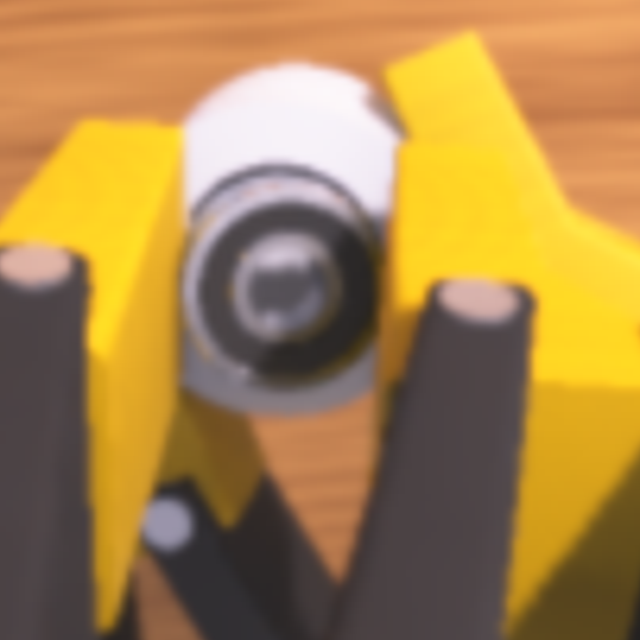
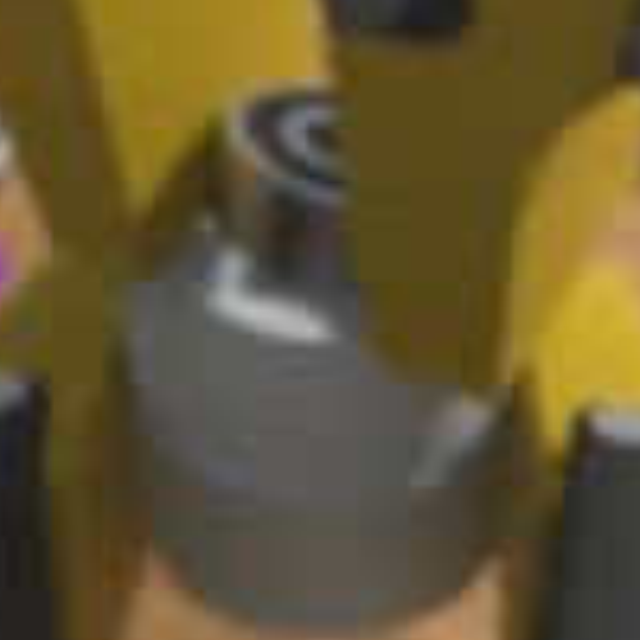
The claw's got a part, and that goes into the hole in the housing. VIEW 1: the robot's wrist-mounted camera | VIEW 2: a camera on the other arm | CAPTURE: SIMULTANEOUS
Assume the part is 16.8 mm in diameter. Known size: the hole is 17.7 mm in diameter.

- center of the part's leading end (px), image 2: (326, 219)
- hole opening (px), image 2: (326, 266)
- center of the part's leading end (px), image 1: (276, 276)
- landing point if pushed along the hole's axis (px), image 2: (326, 267)

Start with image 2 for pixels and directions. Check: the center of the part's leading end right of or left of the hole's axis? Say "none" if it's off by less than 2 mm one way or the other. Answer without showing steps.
none
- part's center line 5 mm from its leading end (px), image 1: (285, 287)
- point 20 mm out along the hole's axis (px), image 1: (258, 335)
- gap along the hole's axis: 4 mm
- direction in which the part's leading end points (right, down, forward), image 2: [-0.21, 0.77, 0.61]
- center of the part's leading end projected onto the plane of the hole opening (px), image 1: (279, 264)
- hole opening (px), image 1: (279, 263)

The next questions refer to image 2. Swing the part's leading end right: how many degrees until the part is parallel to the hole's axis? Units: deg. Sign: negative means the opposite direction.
13

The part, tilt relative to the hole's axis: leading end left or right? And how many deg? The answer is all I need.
13 deg left

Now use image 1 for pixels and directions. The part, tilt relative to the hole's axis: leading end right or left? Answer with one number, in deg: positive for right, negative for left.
-11

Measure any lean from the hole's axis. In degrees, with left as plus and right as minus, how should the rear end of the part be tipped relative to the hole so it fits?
+11°
